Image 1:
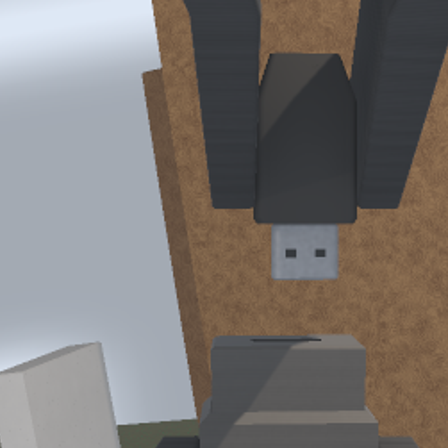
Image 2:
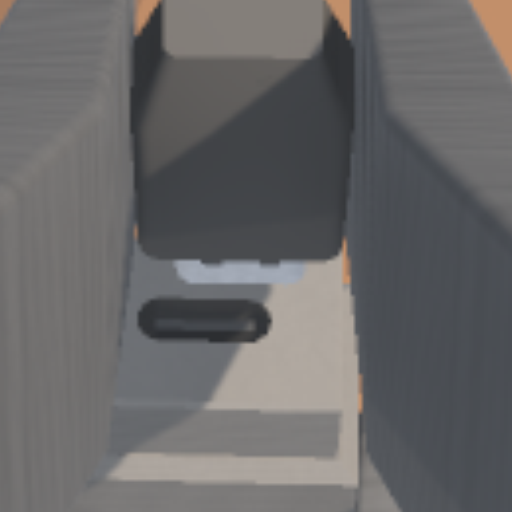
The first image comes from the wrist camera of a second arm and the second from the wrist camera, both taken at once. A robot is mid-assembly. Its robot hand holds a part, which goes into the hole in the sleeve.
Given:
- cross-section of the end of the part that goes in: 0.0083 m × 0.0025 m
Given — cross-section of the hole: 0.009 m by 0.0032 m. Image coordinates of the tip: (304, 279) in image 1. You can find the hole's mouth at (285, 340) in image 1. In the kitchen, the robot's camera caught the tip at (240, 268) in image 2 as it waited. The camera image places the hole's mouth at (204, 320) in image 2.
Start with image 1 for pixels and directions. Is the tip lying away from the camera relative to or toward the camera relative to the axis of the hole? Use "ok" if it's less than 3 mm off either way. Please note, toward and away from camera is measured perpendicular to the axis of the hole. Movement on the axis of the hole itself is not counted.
ok
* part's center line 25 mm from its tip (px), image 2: (242, 53)
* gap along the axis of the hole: 8 mm
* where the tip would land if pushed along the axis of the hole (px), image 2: (239, 322)
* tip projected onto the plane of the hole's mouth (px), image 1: (304, 340)

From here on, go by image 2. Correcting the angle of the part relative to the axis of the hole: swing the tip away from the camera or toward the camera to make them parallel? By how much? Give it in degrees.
0°
